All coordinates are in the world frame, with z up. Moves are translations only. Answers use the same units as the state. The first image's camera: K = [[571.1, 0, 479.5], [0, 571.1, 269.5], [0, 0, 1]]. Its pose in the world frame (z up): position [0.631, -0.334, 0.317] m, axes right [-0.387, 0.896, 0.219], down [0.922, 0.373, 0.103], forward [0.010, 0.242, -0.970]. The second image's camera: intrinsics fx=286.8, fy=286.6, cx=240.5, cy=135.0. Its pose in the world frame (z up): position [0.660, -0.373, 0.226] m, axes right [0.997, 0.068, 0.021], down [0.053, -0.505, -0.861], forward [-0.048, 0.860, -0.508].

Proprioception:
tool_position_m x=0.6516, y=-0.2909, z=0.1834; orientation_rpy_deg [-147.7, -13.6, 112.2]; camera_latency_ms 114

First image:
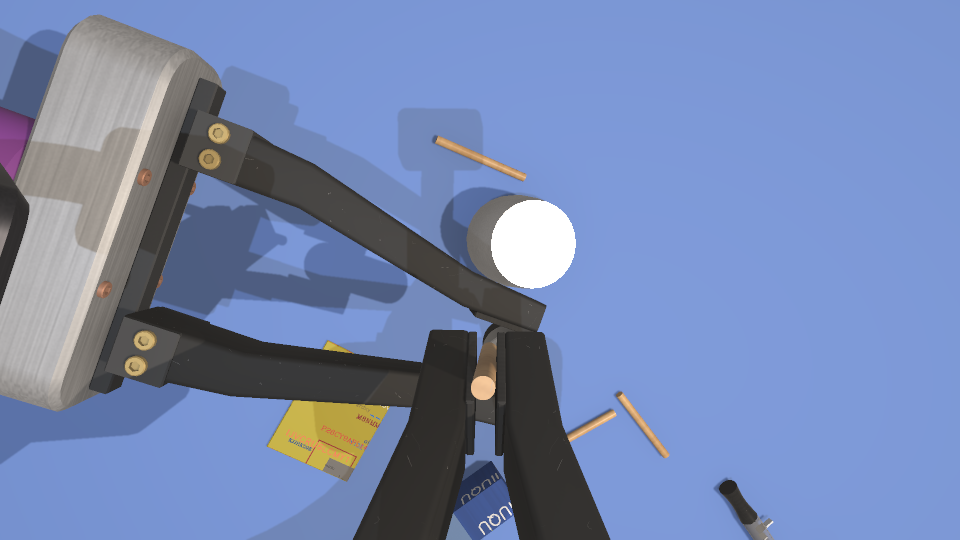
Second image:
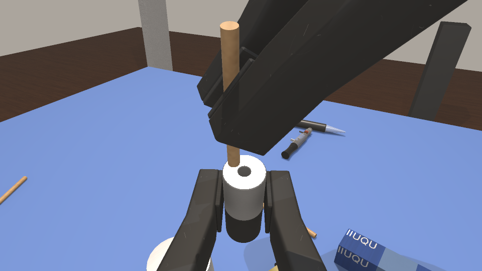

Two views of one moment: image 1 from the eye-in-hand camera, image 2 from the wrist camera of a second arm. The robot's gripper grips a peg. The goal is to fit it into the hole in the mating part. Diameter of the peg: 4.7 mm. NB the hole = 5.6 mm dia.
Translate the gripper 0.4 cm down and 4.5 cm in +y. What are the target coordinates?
x=0.6516, y=-0.2459, z=0.1794
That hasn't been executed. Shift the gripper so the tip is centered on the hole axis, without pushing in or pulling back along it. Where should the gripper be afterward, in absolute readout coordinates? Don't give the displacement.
x=0.6552, y=-0.2817, z=0.1858
